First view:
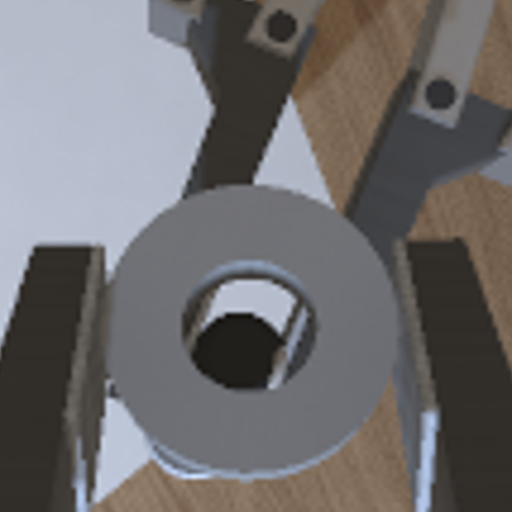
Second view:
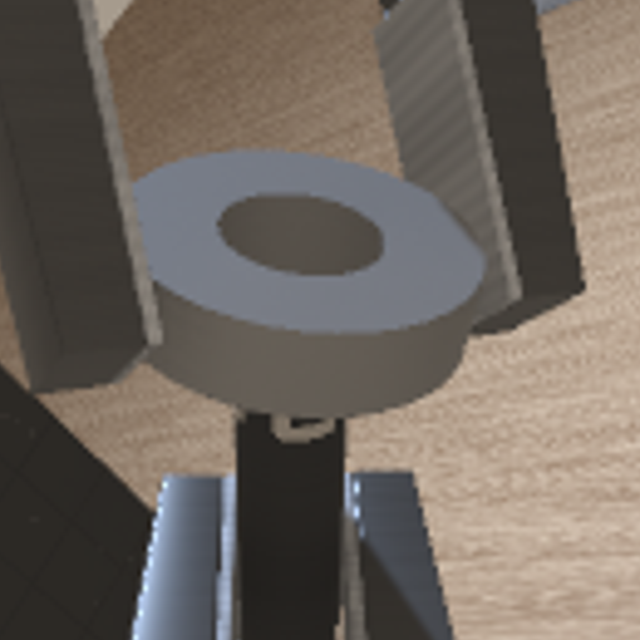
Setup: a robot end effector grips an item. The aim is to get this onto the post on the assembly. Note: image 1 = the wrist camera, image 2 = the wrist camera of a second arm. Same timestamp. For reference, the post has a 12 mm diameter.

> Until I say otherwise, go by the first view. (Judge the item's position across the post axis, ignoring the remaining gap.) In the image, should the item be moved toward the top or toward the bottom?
Bottom
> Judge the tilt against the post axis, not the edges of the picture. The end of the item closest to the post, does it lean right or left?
It leans right.
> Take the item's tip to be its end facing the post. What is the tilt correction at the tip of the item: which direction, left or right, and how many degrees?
Left, 7°
